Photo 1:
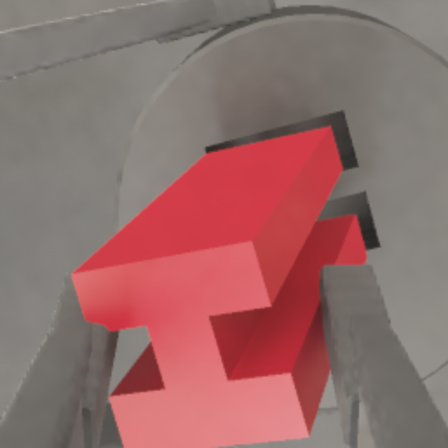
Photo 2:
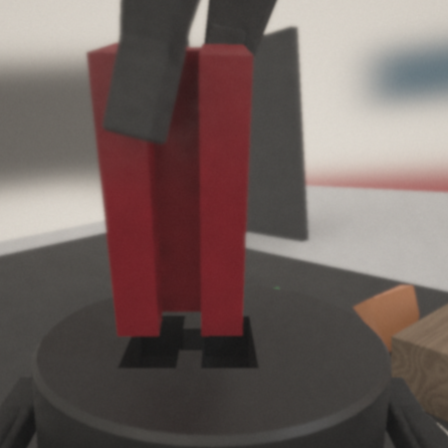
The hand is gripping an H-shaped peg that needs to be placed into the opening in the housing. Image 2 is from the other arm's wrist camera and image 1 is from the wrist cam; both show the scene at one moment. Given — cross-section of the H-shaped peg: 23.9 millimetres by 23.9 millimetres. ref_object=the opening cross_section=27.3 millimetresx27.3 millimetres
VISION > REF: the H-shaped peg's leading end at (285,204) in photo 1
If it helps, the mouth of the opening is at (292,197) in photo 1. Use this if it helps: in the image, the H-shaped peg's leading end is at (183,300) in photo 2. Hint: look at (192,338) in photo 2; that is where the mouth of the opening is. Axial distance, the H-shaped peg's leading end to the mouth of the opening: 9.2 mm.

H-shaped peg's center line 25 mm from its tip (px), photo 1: (246,262)
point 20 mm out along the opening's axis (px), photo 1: (294,232)
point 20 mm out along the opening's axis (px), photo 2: (192,251)
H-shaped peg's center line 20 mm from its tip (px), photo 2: (181,215)
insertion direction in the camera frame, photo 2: [-0.02, 0.98, 0.21]
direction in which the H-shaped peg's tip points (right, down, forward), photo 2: [-0.02, 0.90, 0.44]
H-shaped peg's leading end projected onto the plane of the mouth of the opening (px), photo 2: (183,340)
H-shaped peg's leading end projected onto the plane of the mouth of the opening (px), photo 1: (284,189)
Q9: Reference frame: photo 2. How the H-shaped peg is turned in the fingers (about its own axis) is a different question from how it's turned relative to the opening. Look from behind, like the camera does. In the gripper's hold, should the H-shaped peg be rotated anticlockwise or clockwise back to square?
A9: It should be rotated clockwise by 16.7 degrees.
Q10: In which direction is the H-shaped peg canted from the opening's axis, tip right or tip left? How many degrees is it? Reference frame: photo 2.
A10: 1.1 degrees right
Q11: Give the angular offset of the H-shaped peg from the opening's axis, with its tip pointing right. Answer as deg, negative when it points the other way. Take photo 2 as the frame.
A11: 1.1
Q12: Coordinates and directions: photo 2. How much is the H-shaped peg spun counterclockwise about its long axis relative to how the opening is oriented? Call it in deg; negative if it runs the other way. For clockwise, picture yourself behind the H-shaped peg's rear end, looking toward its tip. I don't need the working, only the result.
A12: 0.6
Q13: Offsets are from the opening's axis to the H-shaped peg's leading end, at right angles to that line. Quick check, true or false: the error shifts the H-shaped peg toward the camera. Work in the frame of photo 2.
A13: True
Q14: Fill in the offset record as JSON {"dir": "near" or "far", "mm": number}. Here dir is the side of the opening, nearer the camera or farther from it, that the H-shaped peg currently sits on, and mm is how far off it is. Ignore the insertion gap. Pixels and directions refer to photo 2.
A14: {"dir": "near", "mm": 1}
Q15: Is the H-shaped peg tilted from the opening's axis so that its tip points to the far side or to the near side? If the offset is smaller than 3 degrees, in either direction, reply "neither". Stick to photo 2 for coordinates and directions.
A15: far side
